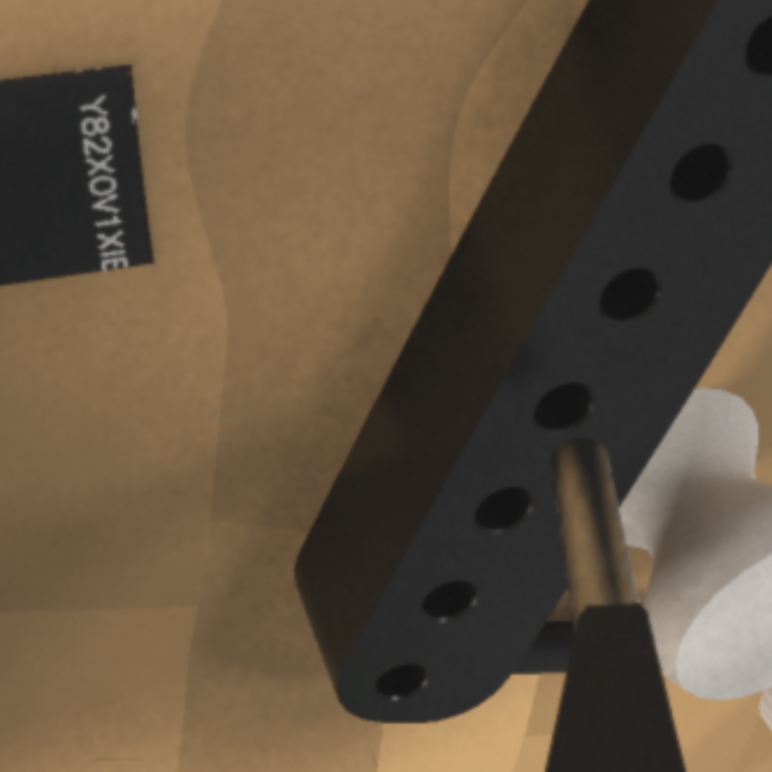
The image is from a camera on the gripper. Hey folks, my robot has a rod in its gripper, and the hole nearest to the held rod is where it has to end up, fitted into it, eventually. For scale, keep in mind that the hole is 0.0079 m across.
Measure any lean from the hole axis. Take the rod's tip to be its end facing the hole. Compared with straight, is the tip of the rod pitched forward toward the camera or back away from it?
The tip is pitched back away from the camera.
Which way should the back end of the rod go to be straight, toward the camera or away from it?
Away from the camera, by 16°.
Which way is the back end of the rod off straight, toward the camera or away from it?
Toward the camera, by 16°.
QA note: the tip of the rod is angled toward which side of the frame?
Right
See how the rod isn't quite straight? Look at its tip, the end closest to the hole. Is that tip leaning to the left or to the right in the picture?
Right
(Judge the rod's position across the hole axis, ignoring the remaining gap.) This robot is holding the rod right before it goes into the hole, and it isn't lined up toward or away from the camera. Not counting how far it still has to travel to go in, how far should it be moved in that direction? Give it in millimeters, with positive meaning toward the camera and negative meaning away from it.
-1.4 mm
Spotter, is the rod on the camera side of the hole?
Yes
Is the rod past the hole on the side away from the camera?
No
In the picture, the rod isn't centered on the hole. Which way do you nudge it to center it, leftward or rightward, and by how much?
Rightward, 2.0 mm
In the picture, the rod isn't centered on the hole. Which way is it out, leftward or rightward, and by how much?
Leftward, 2.0 mm
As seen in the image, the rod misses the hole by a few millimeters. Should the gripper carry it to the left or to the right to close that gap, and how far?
To the right, 2.0 mm
